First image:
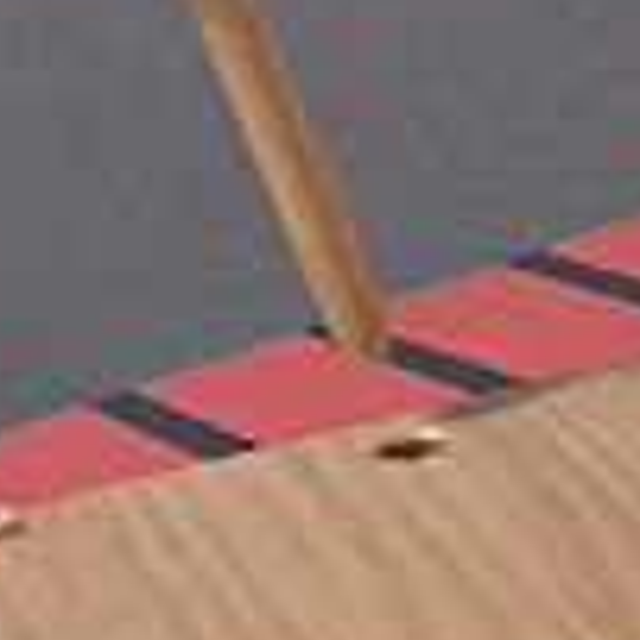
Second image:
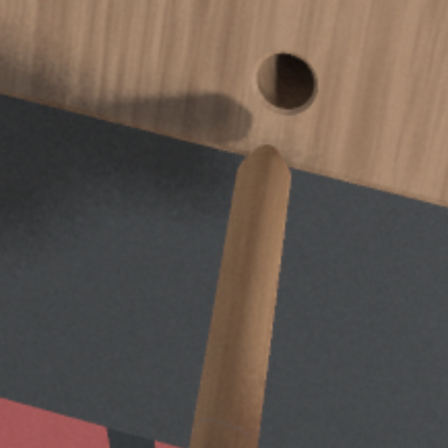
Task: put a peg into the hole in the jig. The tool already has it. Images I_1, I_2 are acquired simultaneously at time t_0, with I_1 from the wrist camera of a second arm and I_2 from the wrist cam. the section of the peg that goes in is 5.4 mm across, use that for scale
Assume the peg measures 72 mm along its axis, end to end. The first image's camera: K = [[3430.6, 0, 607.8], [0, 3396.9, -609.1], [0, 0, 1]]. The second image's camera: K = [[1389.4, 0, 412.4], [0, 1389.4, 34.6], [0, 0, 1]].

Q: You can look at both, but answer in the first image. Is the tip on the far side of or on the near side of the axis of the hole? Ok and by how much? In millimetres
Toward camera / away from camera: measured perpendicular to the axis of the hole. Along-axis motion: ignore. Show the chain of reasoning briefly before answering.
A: The first image: tip at (376, 360), hole at (412, 446)
The second image: tip at (267, 155), hole at (284, 82)
Let g be the gap along the axis, d the offset away from the first image's camera, and s the offset to the right in the first image
s ≈ -2.0 mm
In the first image it looks 7.7 mm out along the axis: 0.94 g + 0.33 d = 7.7
In the second image it looks 6.9 mm out along the axis: 0.42 g + 0.88 d + 0.21 s = 6.9
Solving: g = 6.3 mm, d = 5.3 mm
Answer: 5.3 mm to the far side
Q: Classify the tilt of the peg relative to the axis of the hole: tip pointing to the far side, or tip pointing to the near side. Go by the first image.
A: Near side
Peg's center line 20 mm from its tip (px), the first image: (287, 152)
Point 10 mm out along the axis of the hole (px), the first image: (396, 335)
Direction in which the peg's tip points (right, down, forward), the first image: [0.41, 0.90, -0.13]
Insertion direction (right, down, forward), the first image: [0.14, 0.99, 0.04]
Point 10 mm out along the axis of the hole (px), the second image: (257, 116)
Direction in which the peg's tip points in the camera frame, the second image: [0.01, -0.57, 0.82]
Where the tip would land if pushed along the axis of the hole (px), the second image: (283, 132)
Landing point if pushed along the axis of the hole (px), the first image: (386, 430)
